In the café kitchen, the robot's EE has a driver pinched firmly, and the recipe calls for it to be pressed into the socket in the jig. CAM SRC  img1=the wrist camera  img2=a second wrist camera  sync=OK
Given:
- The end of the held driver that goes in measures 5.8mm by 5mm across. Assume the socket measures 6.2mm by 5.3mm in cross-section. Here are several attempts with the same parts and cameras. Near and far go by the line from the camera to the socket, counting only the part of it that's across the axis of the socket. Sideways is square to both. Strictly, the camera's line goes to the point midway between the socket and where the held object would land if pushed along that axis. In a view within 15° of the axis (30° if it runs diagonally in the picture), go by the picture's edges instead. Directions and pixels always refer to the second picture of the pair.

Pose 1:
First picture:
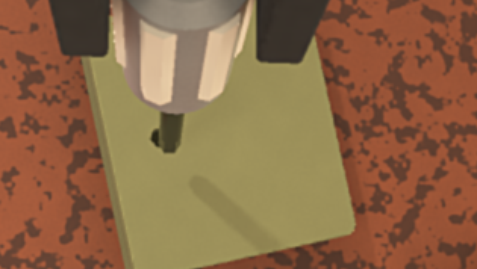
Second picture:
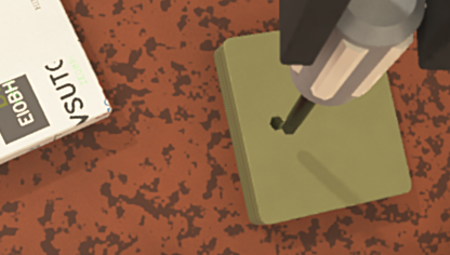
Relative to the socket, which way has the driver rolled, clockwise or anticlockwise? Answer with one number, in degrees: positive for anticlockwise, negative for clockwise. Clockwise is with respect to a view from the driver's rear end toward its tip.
-15
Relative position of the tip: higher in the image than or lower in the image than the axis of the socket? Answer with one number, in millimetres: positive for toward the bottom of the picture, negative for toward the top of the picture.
3.5
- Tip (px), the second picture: (288, 128)

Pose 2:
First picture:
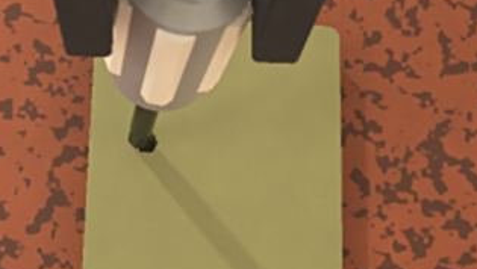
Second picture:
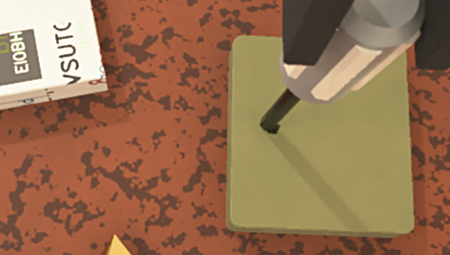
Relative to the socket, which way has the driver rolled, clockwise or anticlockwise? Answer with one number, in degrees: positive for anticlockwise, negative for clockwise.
15
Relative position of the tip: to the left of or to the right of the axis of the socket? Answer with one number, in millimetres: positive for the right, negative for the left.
-2.3
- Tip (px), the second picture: (266, 124)
